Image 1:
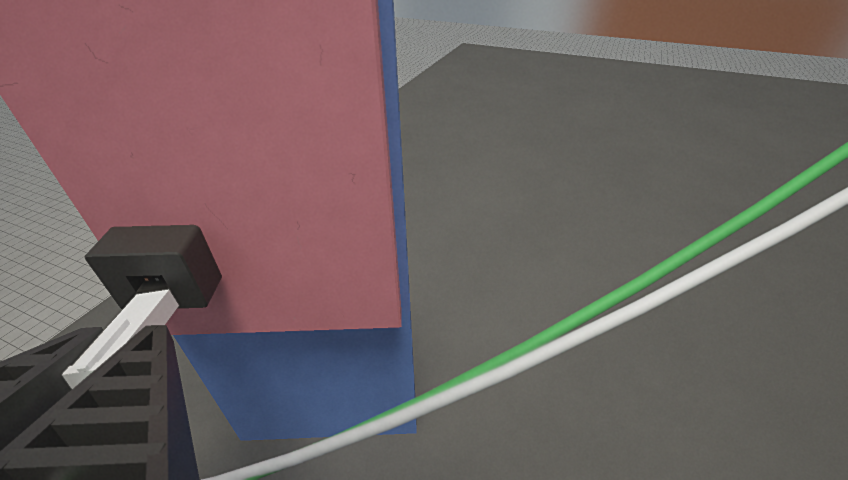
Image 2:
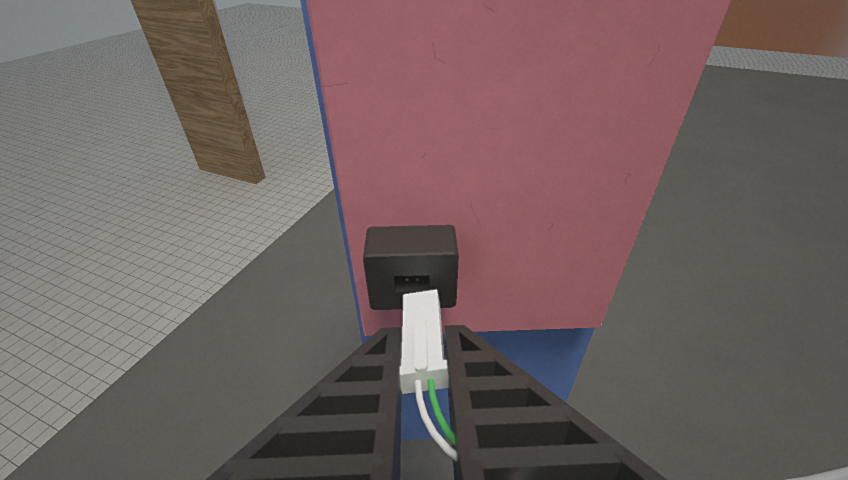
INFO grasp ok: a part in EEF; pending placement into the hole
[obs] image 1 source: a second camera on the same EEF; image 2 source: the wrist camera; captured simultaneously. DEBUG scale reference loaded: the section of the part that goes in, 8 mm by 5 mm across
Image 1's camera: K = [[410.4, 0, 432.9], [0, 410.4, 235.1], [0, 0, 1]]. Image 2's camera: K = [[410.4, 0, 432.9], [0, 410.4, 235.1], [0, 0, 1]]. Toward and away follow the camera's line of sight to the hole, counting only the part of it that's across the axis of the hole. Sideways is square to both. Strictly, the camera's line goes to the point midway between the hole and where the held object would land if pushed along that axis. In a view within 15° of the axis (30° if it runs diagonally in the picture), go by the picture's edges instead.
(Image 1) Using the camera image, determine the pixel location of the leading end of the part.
[158, 299]
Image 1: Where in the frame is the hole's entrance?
[148, 283]
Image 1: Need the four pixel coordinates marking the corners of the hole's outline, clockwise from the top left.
[125, 276], [161, 275], [171, 291], [136, 292]
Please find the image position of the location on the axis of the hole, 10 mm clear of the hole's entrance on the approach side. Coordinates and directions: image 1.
[126, 316]
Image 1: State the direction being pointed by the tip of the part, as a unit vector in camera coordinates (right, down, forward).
[-0.04, -0.52, 0.86]
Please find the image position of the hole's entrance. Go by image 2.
[412, 283]
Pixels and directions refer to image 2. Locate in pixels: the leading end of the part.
[422, 299]
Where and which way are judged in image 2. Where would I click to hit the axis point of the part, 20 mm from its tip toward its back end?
[423, 364]
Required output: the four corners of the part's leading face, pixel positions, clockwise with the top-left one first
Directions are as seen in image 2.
[403, 293], [436, 288], [439, 304], [407, 309]
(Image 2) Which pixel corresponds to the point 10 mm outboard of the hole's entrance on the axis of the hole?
[412, 316]
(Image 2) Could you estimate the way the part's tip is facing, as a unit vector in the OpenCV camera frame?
[-0.04, -0.52, 0.86]
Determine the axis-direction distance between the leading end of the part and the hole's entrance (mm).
2.4 mm
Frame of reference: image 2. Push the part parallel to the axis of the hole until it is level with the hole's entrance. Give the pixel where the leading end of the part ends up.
[421, 291]
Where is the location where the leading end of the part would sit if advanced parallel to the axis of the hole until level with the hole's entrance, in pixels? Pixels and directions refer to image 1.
[163, 291]
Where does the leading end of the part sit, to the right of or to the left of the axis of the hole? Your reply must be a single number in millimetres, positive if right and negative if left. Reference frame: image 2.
2.3
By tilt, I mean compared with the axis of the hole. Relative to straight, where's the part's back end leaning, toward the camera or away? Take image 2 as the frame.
It's leaning toward the camera.
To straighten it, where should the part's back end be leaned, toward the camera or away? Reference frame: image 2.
It should be leaned away from the camera.
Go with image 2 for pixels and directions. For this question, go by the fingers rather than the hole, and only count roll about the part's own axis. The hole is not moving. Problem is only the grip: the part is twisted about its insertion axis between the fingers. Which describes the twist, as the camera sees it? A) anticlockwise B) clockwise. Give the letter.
A
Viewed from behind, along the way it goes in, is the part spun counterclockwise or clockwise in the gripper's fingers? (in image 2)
counterclockwise
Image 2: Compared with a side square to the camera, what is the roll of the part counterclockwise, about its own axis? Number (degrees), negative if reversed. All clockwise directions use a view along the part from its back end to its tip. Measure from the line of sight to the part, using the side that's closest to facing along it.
8
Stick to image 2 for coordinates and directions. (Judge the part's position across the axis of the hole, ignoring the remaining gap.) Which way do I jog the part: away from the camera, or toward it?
toward
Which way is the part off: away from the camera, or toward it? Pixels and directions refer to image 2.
away
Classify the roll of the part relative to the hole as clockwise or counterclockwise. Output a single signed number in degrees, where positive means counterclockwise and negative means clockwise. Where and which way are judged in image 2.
8
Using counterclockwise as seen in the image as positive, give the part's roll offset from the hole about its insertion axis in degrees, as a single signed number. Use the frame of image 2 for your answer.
8
